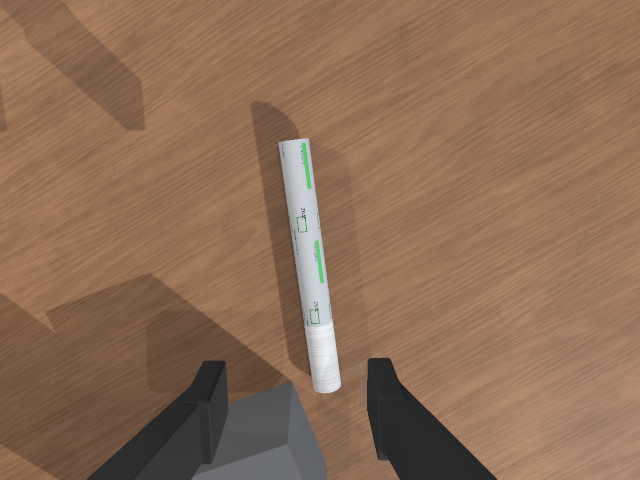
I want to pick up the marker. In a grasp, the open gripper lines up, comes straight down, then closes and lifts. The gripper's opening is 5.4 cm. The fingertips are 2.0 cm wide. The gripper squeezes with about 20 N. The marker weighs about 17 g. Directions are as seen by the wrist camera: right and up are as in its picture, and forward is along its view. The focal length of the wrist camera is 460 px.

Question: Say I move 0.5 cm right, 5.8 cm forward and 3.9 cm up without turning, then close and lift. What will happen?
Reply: The fingers miss it, and close on air.

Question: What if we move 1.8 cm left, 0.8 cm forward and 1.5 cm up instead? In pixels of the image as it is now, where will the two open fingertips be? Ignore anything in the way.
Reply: [186, 344] and [319, 342]

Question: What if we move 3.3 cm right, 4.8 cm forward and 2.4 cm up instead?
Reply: [313, 306] and [423, 304]

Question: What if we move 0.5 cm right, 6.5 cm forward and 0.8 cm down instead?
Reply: [262, 363] and [364, 361]

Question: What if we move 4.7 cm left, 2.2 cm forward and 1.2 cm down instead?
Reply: [128, 399] and [253, 396]

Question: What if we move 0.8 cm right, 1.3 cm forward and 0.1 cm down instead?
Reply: [252, 380] and [381, 378]

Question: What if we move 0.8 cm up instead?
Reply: [227, 365] and [367, 363]

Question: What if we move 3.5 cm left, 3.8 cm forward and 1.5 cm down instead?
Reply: [170, 392] and [285, 390]
